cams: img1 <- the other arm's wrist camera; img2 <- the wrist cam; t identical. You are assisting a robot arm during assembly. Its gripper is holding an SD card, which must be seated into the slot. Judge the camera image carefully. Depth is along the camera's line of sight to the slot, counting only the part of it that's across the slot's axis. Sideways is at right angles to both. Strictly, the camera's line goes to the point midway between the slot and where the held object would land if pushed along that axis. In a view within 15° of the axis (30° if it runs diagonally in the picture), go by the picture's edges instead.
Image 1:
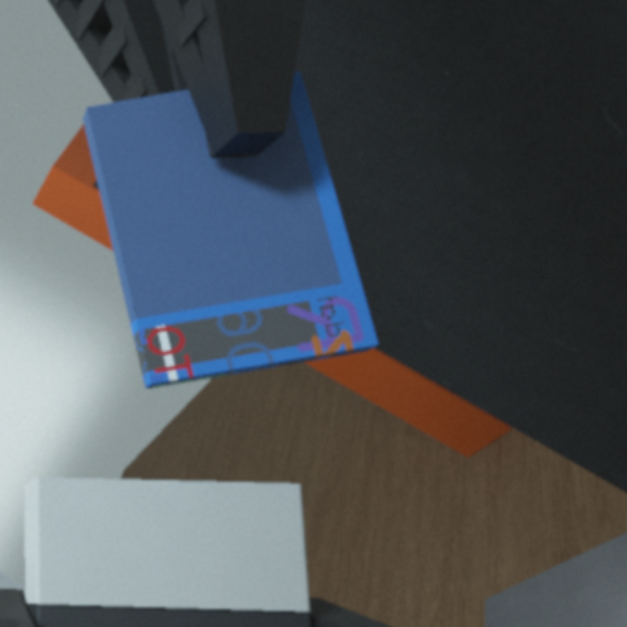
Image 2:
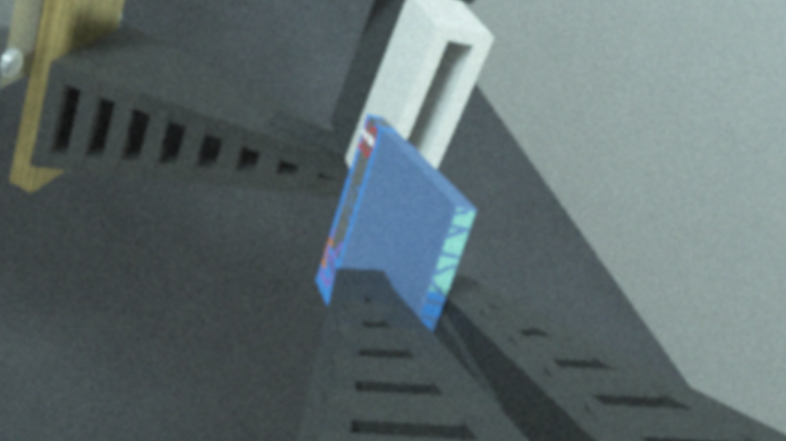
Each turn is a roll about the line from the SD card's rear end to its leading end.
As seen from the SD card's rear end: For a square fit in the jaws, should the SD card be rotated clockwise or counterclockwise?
counterclockwise
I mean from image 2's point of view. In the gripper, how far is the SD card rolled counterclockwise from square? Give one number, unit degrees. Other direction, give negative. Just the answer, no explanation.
-10
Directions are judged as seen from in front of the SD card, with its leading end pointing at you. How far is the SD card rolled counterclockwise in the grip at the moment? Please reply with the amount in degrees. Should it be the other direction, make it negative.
+10
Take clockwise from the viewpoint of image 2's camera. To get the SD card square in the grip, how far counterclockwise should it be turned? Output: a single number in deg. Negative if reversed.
+10
